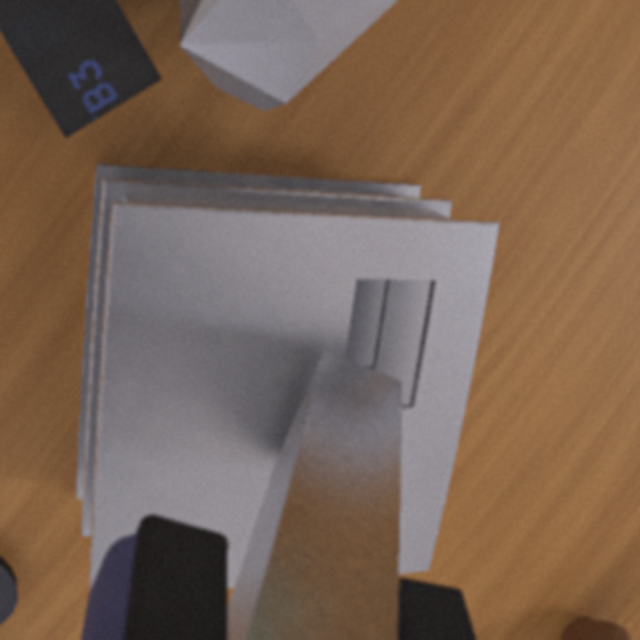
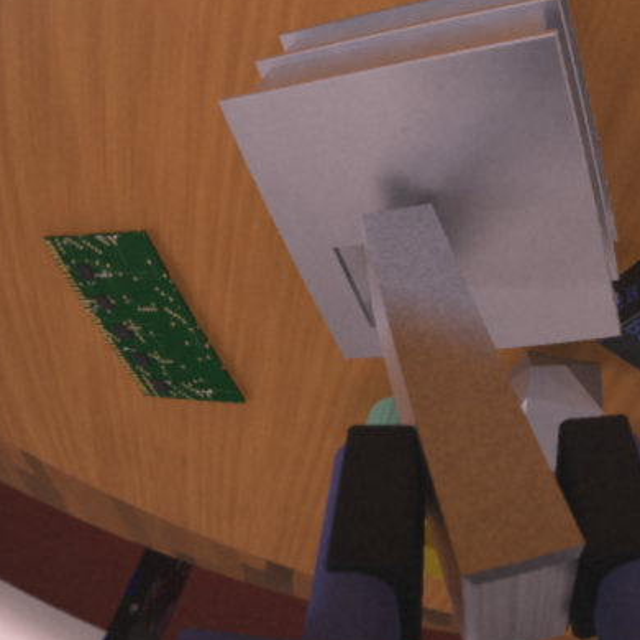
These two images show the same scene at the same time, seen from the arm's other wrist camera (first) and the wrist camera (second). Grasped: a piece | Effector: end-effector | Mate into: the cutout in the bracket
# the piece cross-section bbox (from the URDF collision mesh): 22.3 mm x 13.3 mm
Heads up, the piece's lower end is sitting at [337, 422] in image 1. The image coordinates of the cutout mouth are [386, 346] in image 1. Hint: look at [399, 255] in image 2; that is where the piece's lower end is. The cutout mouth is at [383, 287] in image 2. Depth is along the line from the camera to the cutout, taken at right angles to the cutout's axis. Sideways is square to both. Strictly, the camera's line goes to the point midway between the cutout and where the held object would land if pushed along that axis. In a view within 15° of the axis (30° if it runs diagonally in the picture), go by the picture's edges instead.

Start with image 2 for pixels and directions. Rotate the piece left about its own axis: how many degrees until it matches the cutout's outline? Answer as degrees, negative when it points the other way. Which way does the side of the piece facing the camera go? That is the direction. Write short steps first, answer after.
Across its tip, its midline runs from [371, 260] to [428, 251]
Matched to the cutout, that would run from [372, 265] to [426, 245]
So it's rolled about 14° right
Final answer: 14
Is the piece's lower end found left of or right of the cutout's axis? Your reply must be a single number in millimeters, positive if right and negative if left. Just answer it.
1.1
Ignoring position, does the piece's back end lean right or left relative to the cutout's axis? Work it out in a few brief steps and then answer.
Tip at [399, 255]
50 mm back along its center line: [465, 451]
If it were straight, that would be at [325, 474]
The difference has a component of 121.7 px right
At about 7.15 px/mm, that's 121.7 / 7.15 = 17.0 mm
Its back end leans asin(17.0 / 50) = 20° that way, so its tip points left
Final answer: Right
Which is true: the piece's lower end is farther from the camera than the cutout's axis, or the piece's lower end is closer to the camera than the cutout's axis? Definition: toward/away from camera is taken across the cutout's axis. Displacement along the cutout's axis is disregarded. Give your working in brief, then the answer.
Image 2: tip at [399, 255], cutout at [383, 287]
Image 1: tip at [337, 422], cutout at [386, 346]
Let g be the gap along the axis, d the offset away from image 2's camera, and s the offset to the right in image 2
s ≈ 1.1 mm
In image 2 it looks -6.8 mm out along the axis: 0.71 g + 0.7 d = -6.8
In image 1 it looks 14.5 mm across the axis (down is positive): -0.99 d + 0.1 s = 14.5
Solving: g = 4.8 mm, d = -14.5 mm
Final answer: Closer
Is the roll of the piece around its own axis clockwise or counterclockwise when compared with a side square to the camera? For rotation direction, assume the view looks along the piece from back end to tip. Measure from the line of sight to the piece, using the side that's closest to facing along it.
Clockwise
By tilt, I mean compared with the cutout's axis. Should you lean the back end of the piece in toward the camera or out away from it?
away
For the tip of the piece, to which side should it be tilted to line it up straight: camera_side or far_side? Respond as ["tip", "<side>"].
["tip", "camera_side"]
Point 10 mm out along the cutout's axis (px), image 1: [410, 369]
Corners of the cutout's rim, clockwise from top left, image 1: [356, 278], [436, 280], [413, 408], [336, 410]
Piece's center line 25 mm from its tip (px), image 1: [323, 495]
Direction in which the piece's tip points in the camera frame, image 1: [0.17, -0.12, 0.98]
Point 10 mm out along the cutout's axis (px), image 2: [371, 320]
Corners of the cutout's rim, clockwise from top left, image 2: [332, 247], [397, 240], [431, 323], [371, 327]
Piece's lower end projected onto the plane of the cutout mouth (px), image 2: [404, 240]
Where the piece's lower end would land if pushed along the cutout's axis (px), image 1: [327, 410]
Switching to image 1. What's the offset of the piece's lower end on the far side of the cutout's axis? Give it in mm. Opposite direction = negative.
1.7
